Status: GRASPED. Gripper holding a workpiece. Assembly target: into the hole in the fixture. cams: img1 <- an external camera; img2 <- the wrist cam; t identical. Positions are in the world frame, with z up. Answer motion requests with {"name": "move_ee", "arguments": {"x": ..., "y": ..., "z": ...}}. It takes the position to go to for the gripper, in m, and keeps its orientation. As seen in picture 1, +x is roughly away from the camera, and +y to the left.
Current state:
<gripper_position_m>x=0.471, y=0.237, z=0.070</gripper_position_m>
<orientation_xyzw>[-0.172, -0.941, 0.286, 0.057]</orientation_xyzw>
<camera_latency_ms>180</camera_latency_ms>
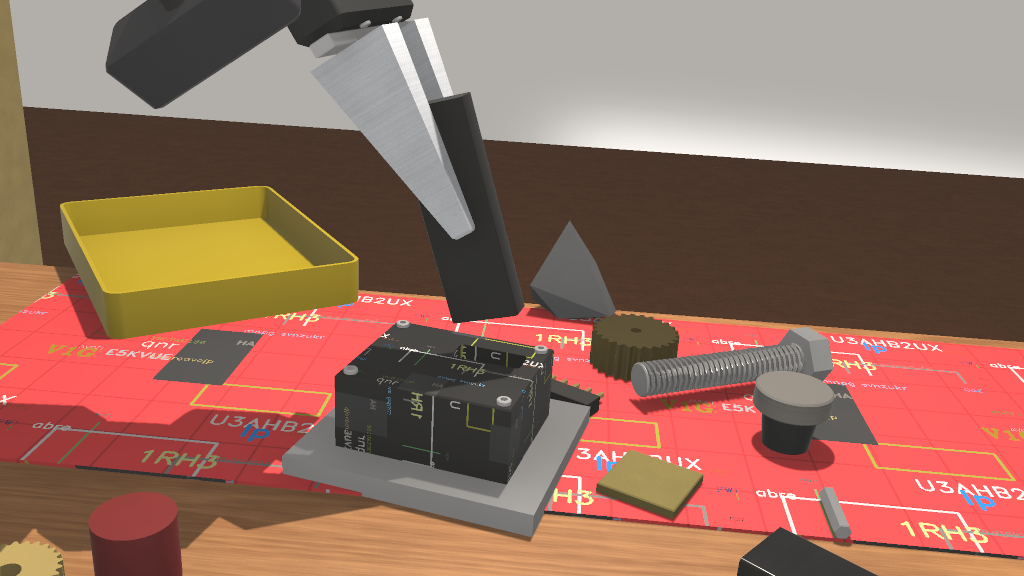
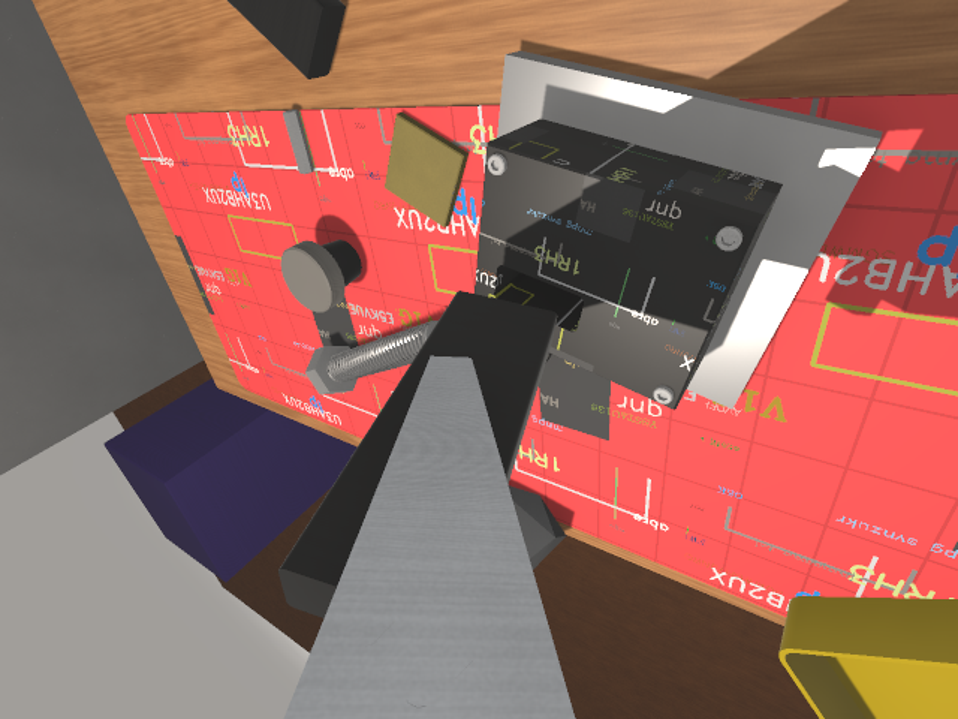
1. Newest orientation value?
[-0.172, -0.941, 0.286, 0.057]
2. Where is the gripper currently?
x=0.471, y=0.237, z=0.070
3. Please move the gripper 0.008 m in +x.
{"name": "move_ee", "arguments": {"x": 0.479, "y": 0.237, "z": 0.070}}
